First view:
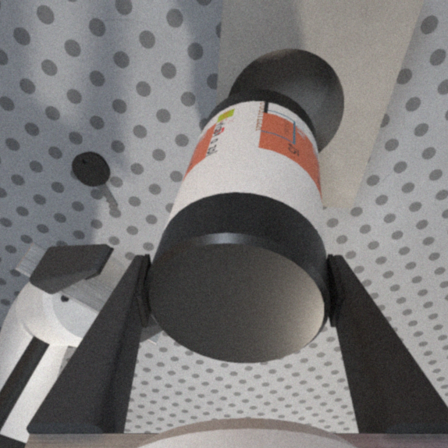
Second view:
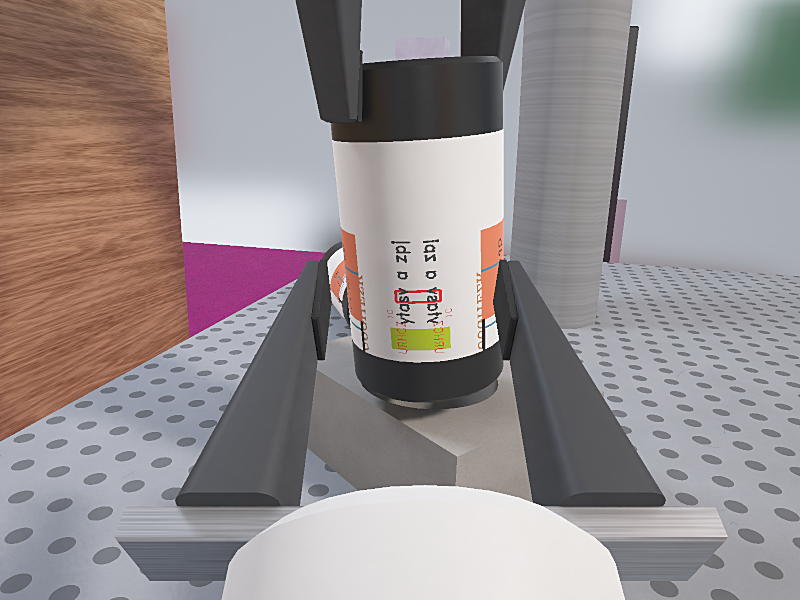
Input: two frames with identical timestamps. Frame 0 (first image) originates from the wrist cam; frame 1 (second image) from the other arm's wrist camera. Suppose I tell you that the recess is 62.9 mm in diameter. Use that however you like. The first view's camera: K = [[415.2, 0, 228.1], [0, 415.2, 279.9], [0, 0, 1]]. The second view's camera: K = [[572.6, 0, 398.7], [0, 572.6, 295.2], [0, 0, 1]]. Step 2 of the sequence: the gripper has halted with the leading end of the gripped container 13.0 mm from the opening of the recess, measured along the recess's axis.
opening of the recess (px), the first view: (284, 113)
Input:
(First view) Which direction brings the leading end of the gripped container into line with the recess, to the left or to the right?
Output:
right
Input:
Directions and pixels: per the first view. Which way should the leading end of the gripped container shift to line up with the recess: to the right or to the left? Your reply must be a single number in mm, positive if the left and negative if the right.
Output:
-17
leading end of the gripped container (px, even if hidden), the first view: (258, 147)
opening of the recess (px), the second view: (428, 377)
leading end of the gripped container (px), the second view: (428, 367)
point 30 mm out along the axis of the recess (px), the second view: (431, 314)
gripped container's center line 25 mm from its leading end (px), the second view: (426, 311)
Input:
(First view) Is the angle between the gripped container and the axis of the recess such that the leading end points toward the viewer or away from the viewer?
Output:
away
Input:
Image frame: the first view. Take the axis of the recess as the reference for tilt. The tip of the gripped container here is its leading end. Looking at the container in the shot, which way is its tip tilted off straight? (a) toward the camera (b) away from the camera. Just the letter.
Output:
b
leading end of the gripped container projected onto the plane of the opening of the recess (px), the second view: (427, 395)
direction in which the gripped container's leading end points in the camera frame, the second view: [0.06, 0.94, 0.34]
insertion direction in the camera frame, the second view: [-0.03, 0.96, 0.27]
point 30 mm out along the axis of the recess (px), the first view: (290, 139)
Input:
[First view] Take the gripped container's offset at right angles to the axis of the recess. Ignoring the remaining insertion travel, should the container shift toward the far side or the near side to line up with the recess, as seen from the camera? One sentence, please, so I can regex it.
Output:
It should shift toward the near side.
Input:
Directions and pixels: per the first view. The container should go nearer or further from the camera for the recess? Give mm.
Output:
Nearer, 9 mm.
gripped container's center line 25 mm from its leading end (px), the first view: (254, 170)
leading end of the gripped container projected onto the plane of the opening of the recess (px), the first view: (257, 136)
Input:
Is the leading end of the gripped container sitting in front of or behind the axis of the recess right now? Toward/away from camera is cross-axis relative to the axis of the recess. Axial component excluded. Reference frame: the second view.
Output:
in front
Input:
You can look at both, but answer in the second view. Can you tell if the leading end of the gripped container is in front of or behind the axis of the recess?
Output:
in front
